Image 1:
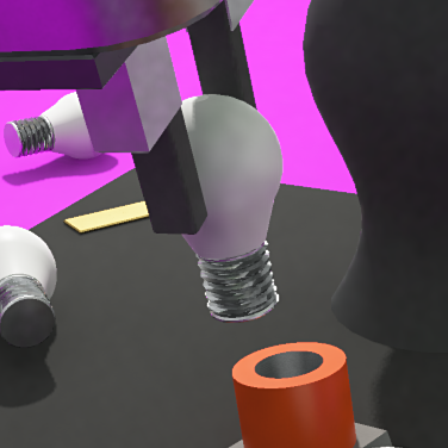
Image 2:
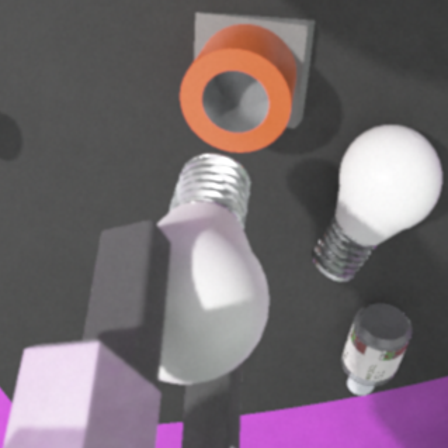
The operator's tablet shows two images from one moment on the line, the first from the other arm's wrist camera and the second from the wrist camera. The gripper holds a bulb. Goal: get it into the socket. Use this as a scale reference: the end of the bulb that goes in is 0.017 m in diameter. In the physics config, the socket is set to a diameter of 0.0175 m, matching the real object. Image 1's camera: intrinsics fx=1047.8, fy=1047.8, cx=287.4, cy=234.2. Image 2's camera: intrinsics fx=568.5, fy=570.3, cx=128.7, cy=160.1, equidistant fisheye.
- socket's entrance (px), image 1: x=288, y=364
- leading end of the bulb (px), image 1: x=244, y=306
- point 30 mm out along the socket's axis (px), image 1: x=272, y=249
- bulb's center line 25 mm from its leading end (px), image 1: x=223, y=211
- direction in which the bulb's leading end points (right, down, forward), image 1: [0.17, 0.90, 0.39]
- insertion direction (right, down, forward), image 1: [0.14, 0.96, 0.26]
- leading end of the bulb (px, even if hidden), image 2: x=215, y=180
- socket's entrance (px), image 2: x=234, y=102
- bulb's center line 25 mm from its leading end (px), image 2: x=197, y=258
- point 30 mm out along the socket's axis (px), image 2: x=211, y=161
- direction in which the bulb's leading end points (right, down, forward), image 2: [0.26, -0.62, 0.75]
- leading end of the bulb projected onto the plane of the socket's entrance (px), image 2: x=229, y=141
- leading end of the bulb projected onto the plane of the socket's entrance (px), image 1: x=255, y=381

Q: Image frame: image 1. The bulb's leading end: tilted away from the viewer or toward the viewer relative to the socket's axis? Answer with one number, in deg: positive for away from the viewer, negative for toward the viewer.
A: 8

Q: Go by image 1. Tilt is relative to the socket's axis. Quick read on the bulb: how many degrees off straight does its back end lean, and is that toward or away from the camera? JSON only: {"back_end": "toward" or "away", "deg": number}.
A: {"back_end": "toward", "deg": 8}

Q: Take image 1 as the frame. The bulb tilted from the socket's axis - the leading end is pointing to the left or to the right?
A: right

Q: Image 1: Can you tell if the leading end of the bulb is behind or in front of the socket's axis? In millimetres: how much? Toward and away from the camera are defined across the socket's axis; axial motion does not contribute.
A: 7.7 mm in front

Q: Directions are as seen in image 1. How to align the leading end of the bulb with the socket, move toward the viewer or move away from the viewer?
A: away
